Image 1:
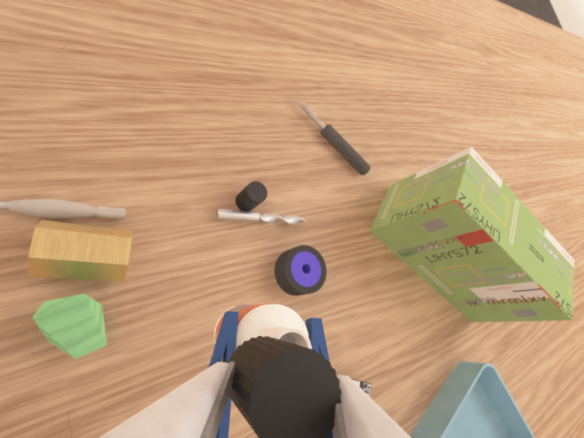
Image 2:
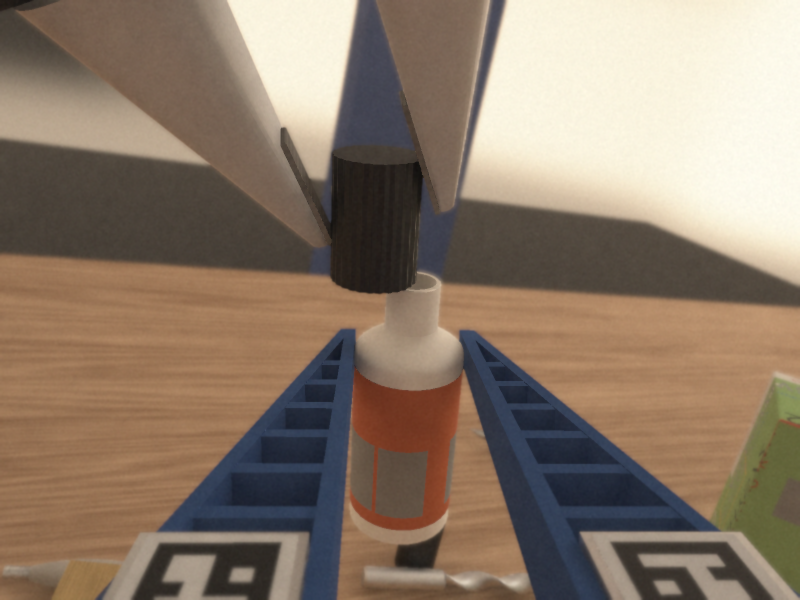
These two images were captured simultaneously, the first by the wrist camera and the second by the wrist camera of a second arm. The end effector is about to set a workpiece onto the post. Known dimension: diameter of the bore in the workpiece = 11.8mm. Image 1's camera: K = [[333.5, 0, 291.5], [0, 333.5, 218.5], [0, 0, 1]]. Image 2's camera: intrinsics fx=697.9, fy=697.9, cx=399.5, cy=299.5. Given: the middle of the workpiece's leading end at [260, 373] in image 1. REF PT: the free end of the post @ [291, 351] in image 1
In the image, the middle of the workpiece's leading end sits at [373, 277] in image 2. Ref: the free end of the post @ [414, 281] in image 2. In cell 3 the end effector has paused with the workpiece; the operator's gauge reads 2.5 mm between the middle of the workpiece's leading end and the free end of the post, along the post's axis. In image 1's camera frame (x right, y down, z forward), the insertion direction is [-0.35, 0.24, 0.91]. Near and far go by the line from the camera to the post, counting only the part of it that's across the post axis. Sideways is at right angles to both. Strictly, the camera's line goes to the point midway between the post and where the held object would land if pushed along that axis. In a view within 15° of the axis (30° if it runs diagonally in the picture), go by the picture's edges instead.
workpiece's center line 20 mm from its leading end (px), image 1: [290, 393]
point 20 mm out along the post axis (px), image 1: [327, 363]
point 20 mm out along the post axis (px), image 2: [420, 183]
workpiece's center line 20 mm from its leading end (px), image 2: [377, 175]
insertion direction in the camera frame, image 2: [-0.05, 0.91, 0.40]
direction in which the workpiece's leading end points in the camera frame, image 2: [-0.05, 0.91, 0.40]
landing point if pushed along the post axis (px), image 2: [372, 288]
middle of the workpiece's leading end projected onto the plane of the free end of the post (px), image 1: [258, 371]
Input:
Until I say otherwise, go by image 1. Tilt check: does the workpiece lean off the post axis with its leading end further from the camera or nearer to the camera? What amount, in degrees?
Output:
0°
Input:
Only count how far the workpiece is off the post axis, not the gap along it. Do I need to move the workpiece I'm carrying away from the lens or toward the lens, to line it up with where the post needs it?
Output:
I need to move it away from the lens.
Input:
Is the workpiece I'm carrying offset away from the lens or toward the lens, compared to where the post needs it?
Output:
It's offset toward the lens.
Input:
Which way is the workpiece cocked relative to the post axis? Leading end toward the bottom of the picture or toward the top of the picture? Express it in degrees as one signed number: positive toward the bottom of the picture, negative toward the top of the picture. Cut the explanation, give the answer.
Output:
0
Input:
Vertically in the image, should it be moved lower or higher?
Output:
Higher
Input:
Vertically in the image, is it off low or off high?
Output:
Low
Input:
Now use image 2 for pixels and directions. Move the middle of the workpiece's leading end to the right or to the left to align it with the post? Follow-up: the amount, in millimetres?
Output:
right, 8.1 mm
